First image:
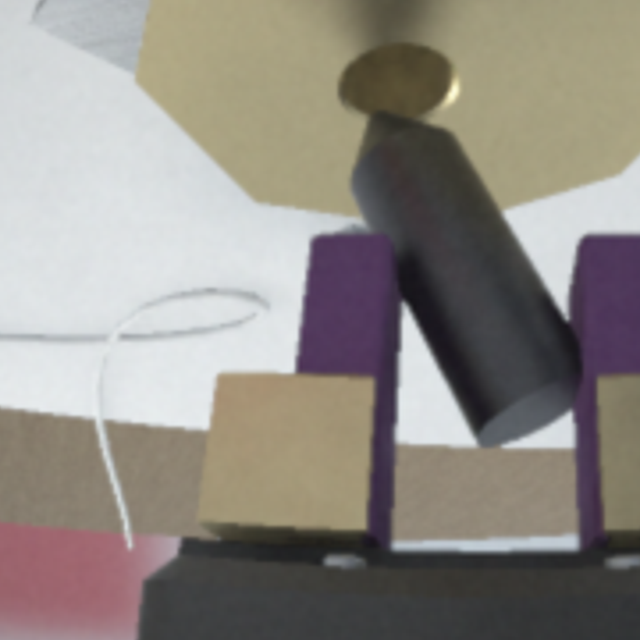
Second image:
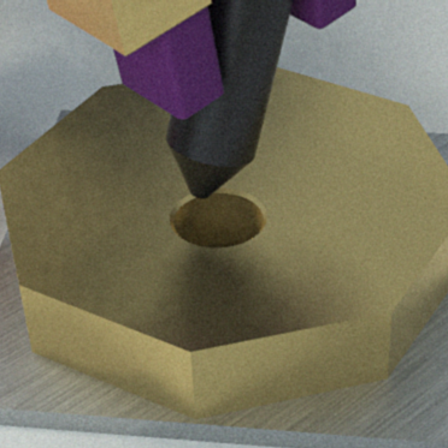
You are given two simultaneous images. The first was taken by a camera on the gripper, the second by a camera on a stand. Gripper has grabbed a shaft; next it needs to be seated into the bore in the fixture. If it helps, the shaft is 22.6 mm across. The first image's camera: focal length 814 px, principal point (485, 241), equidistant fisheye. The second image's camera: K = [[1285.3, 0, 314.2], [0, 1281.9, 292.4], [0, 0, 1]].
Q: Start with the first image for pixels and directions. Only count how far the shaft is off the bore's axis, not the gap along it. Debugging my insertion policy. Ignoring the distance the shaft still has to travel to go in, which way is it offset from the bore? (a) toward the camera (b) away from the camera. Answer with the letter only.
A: a
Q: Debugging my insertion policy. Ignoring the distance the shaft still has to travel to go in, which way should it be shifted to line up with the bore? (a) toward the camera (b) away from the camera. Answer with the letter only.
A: b
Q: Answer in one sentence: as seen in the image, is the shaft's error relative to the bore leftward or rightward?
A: Its error is leftward.
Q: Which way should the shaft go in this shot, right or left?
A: It should go right.
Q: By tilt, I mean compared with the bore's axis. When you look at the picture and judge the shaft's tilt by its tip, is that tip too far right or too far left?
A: The tip is too far left.
